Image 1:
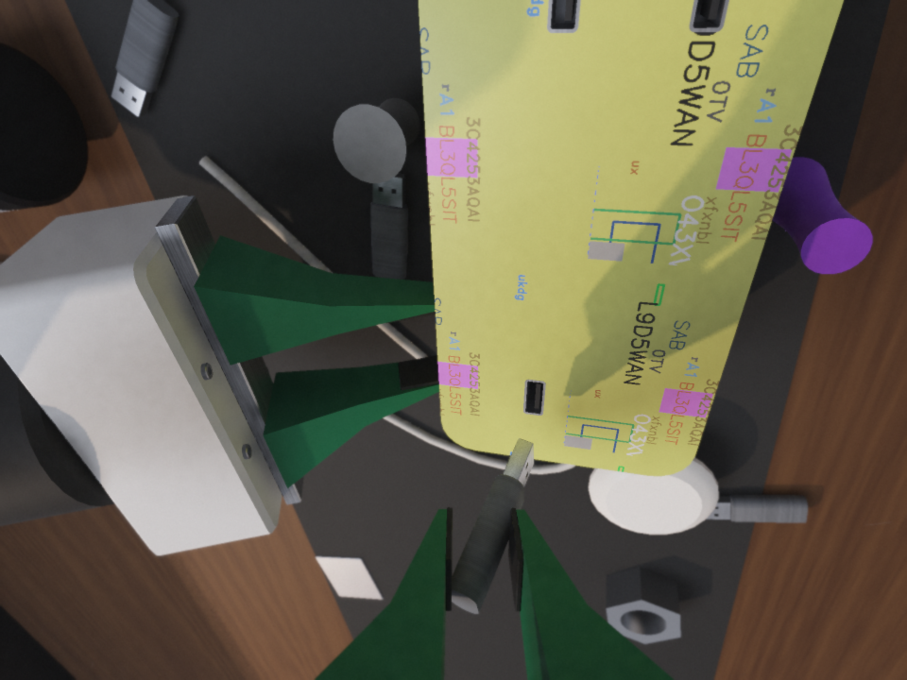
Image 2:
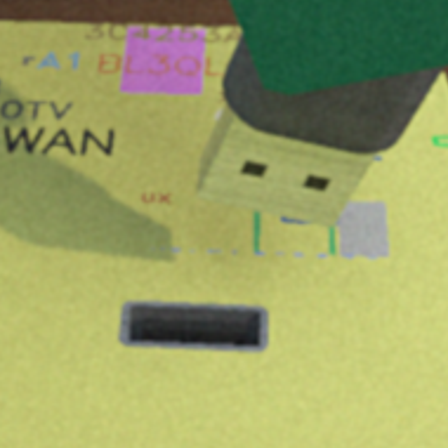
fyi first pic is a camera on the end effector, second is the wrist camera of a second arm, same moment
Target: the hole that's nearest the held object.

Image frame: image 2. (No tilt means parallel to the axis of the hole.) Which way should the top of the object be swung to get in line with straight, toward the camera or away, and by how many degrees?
Away from the camera, 14°

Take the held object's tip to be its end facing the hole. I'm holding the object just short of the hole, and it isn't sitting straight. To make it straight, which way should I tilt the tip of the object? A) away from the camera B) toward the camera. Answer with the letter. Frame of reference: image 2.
B

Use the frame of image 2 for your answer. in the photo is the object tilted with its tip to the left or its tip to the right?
left

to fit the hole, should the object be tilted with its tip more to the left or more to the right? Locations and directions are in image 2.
right

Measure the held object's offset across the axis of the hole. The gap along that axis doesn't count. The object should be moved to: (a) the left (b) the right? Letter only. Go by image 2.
a
